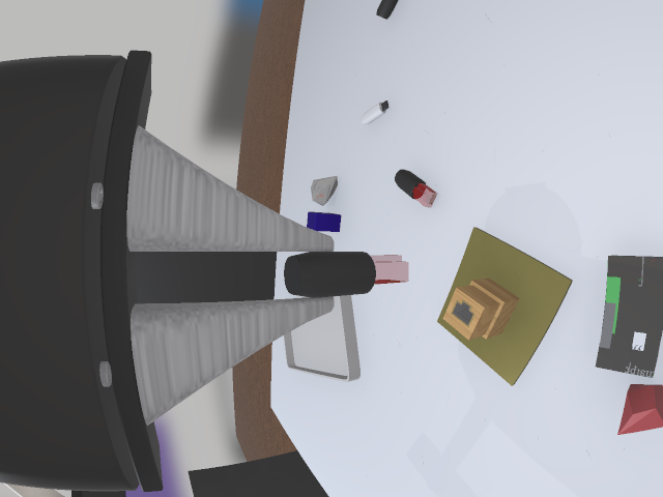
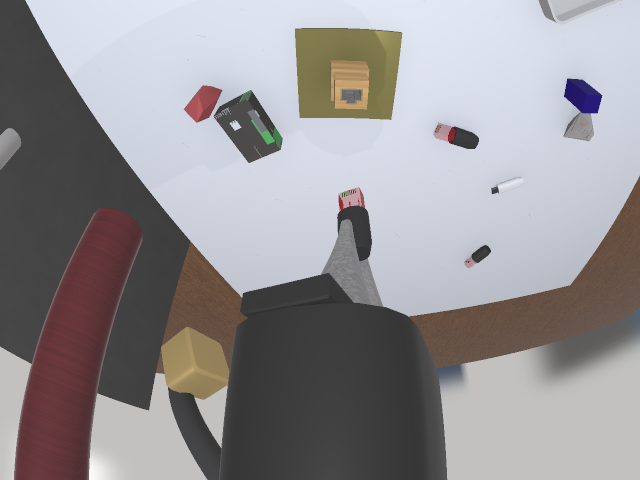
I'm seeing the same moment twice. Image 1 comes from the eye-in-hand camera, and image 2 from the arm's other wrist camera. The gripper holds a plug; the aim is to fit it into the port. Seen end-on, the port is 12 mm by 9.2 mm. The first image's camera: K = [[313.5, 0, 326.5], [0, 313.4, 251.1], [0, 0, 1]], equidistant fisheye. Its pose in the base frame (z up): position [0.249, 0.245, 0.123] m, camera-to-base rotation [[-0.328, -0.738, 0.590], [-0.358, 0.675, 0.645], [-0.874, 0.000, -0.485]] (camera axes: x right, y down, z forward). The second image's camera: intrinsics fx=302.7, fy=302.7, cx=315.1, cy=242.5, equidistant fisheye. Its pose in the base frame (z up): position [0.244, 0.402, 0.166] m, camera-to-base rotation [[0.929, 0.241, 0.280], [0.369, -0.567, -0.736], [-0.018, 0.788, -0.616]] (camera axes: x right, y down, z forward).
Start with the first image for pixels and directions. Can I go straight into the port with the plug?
Not yet. Twist the plug 25 deg clockwise, as seen from its rear end. Shift the plug 21 mm toward the bottom of the picture and 20 mm away from the viewer. Then push it straight in.
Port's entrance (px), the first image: (462, 313)
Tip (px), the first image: (397, 270)
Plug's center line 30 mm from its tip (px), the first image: (320, 274)
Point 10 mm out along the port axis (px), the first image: (450, 316)
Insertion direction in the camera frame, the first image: [0.87, 0.00, 0.49]
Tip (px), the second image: (350, 194)
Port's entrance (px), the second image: (351, 94)
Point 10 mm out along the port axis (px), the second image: (352, 101)
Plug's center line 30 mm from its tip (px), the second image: (354, 239)
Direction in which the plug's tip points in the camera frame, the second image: [0.02, -0.79, 0.62]
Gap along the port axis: 60 mm
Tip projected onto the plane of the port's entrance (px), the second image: (344, 133)
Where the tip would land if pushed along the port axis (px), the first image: (488, 265)
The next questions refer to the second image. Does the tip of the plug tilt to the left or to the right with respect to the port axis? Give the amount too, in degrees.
0 deg
